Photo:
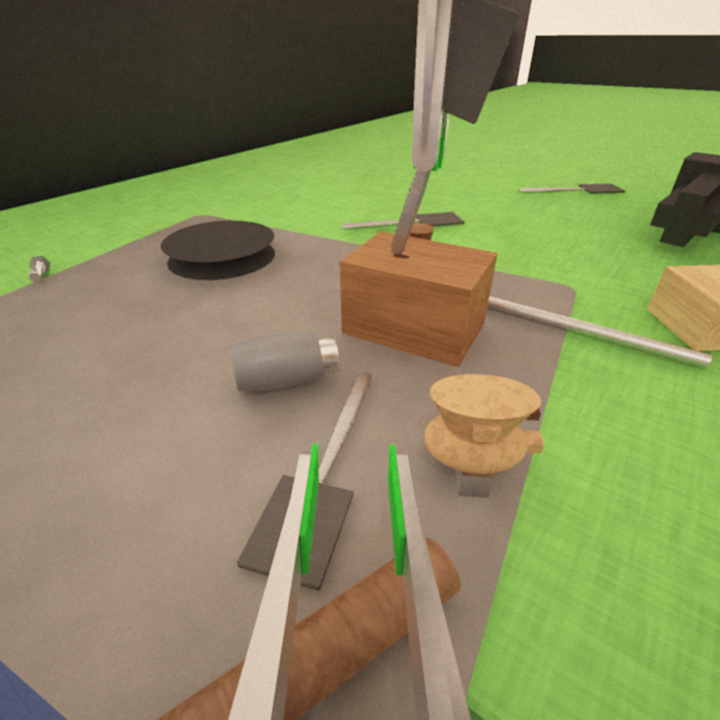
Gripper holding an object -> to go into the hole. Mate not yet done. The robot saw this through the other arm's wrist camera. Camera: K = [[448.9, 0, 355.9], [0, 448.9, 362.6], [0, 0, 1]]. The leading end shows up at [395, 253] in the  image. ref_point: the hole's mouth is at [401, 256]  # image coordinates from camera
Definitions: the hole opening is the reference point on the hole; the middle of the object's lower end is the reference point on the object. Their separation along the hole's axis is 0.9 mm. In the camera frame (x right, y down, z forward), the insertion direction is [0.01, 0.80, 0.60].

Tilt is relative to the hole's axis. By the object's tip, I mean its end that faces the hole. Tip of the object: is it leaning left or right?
Left.

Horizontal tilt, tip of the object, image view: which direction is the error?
Left

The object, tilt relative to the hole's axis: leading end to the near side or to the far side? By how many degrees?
far side, 9 deg

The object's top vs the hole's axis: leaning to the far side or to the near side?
near side

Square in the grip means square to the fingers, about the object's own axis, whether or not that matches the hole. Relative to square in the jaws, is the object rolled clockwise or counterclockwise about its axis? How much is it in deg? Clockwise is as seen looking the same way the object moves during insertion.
Unclear from this view: somewhere between 19 deg clockwise and 13 deg counterclockwise. A closer look or another angle would help.

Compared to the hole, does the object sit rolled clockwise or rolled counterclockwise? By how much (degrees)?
Unclear from this view: probably between 7 deg clockwise and 25 deg counterclockwise. I'd look again from closer, or from another side.

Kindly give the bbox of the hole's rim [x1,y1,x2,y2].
[393, 253, 409, 258]

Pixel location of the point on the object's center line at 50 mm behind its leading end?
[425, 166]

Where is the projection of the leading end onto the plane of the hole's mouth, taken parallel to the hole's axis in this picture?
[395, 254]

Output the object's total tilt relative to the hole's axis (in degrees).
17 deg
